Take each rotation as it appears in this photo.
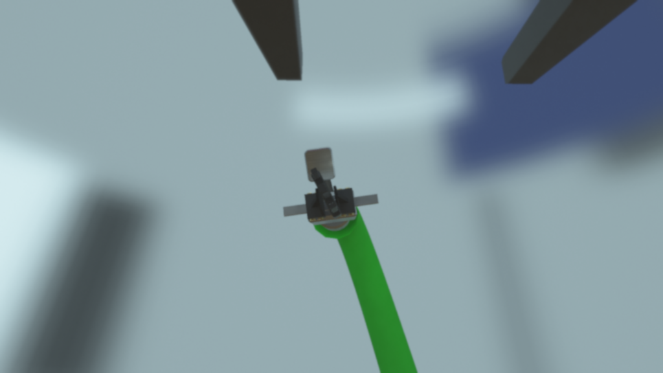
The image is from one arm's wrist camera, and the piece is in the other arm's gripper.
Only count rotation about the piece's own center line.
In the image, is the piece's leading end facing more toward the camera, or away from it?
Toward

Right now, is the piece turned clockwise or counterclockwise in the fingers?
Counterclockwise
